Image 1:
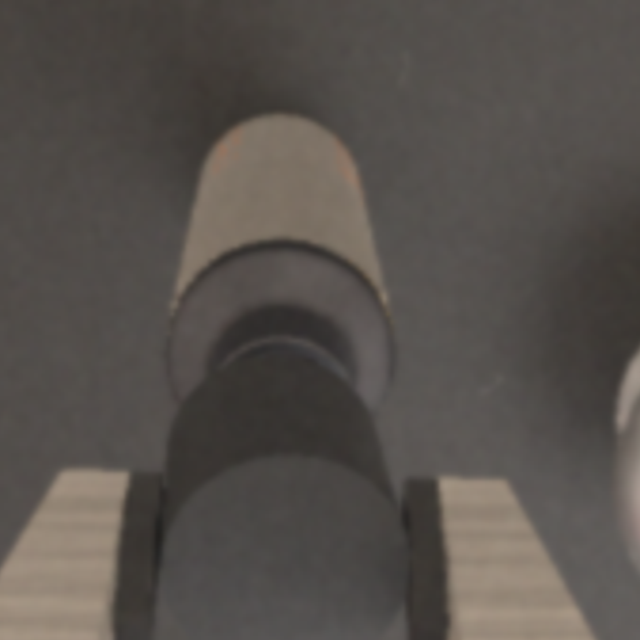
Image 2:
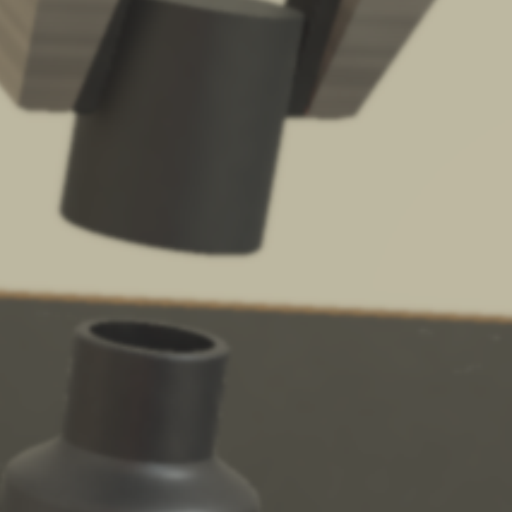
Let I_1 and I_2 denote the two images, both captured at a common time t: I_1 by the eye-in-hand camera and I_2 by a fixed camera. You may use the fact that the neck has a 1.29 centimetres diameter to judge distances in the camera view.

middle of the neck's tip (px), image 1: (281, 410)
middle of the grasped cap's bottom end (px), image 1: (272, 454)
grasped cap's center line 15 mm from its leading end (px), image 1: (282, 539)
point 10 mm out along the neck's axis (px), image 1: (281, 457)
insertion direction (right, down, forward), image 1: [-0.05, -0.42, 0.91]
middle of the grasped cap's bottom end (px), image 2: (160, 232)
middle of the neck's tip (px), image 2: (152, 336)
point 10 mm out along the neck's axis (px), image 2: (168, 219)
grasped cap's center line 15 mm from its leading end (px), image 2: (191, 53)
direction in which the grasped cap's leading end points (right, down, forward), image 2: [-0.19, 0.97, 0.18]
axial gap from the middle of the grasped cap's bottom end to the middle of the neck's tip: 8.9 mm
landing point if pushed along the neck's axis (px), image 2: (146, 337)
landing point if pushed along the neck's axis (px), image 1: (272, 412)
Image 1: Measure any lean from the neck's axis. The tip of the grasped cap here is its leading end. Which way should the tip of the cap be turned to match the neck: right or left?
Right
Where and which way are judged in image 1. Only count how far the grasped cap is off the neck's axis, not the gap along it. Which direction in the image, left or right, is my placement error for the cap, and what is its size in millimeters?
Left, 0.7 mm
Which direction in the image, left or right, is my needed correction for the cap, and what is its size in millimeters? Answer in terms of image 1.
Right, 0.7 mm
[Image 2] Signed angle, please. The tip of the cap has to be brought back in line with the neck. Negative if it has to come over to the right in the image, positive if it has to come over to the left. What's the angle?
-2°
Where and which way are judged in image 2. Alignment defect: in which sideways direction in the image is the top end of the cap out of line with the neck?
Right
